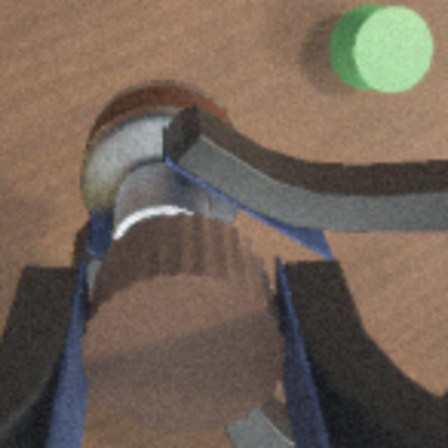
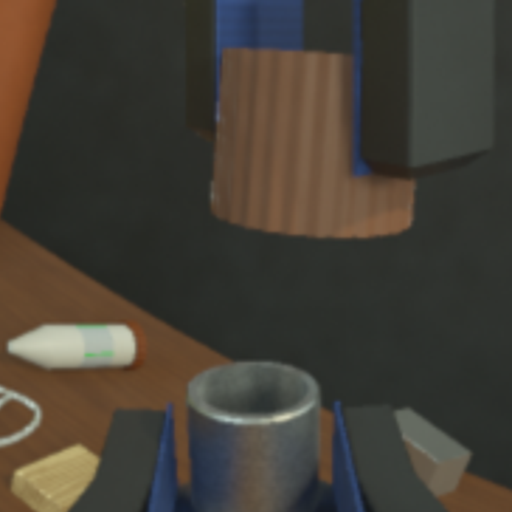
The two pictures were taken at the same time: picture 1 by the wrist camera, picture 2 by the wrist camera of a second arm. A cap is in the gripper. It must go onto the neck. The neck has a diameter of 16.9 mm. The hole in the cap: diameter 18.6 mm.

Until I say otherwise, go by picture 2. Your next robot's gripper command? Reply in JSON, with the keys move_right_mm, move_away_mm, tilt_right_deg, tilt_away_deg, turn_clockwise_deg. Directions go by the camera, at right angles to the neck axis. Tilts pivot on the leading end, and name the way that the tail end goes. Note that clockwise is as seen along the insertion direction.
{"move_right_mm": -7.3, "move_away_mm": -1.9, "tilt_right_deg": -4, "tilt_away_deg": -4, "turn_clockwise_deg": 0}

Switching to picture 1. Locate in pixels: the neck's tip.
(161,249)

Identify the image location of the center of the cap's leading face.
(182,288)

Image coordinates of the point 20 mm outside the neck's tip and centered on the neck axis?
(160,315)

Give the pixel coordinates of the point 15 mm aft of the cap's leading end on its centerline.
(183,341)

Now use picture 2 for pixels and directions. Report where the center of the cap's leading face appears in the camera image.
(311,216)

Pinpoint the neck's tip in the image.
(252,388)

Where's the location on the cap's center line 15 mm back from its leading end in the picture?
(320,93)

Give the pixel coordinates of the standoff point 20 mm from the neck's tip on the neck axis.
(250,241)

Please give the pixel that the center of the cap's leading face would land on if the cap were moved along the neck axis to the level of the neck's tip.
(310,381)

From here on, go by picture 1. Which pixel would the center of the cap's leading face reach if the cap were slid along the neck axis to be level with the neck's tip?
(180,214)

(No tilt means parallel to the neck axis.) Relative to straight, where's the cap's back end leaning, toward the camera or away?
It's leaning toward the camera.

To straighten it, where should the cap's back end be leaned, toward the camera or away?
It should be leaned away from the camera.
